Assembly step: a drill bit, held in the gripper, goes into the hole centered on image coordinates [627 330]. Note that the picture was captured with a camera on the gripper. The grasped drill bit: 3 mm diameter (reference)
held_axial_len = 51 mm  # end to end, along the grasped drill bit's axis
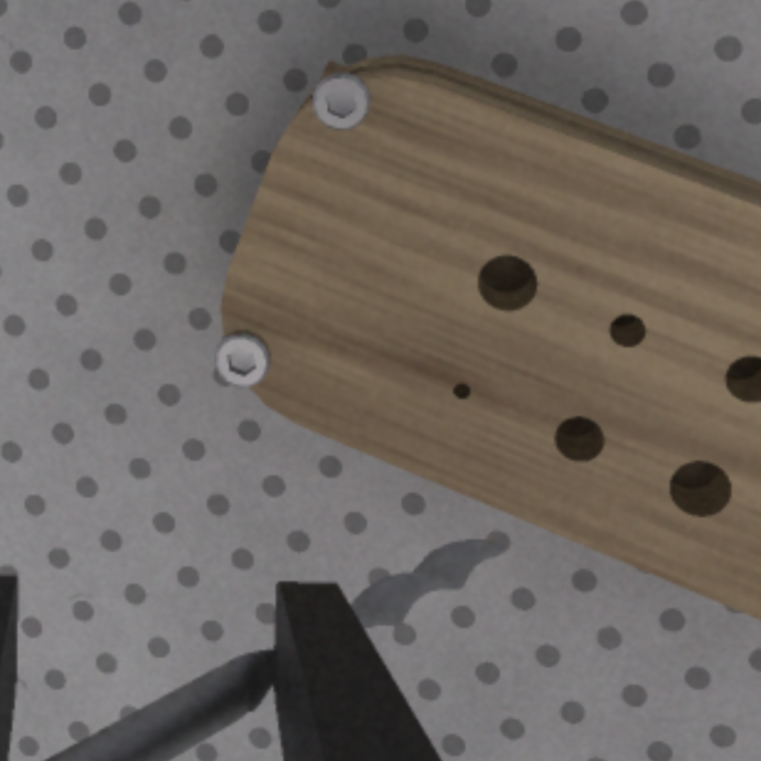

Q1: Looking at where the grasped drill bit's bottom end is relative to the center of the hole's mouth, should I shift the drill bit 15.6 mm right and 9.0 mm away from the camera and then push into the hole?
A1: Not yet. Swing the drill bit's tail end 29° right and 10° away from the camera, pivoting on its leading end. Then make that move, and push it straight in.

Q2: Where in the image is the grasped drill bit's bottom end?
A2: (484, 548)

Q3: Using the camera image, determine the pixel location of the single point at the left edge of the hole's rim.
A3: (609, 333)

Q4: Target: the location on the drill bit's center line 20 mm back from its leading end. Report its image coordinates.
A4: (316, 643)
